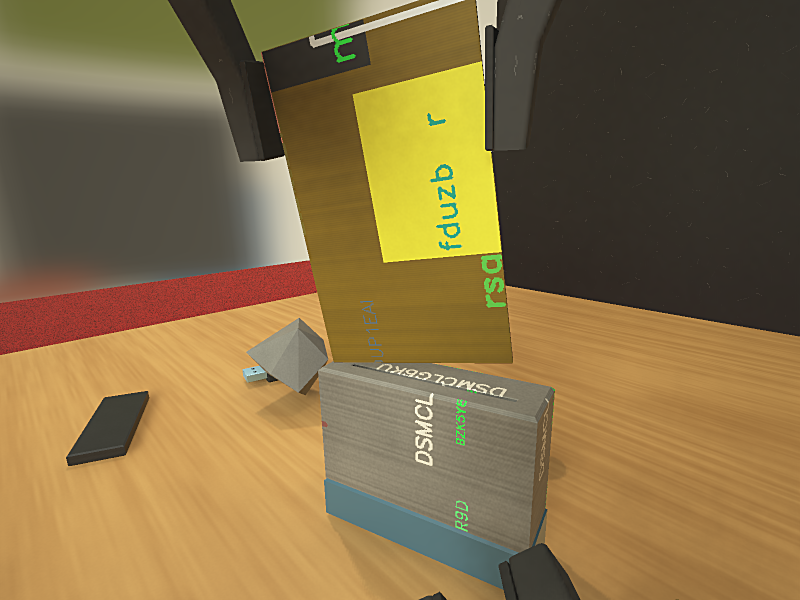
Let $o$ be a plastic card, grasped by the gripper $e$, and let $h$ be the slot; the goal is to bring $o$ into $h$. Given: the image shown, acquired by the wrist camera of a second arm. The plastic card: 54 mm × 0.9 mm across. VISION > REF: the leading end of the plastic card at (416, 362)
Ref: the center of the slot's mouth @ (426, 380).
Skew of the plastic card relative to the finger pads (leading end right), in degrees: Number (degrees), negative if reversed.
7
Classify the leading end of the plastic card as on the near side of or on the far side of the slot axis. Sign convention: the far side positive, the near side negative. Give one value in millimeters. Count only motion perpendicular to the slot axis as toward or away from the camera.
-6
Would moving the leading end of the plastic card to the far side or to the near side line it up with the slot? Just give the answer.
Far side
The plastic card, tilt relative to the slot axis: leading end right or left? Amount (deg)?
Right, 9 degrees
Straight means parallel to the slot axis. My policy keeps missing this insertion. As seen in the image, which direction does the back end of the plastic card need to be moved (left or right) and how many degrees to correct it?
Right, 9 degrees
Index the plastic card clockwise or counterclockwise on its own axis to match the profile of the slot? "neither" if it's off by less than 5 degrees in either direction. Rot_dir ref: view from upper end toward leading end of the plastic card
Clockwise
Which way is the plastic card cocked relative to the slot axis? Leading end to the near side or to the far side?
Far side
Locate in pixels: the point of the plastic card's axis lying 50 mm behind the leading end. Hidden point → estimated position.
(385, 182)
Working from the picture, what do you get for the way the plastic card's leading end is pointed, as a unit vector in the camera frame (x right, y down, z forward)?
[0.16, 0.94, 0.29]
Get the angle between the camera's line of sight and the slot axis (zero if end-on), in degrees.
65 degrees
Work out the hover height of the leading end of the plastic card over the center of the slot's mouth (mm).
8 mm
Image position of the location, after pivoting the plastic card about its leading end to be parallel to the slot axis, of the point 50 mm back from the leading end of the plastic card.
(414, 180)
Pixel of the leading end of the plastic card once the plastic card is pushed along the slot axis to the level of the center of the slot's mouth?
(416, 388)
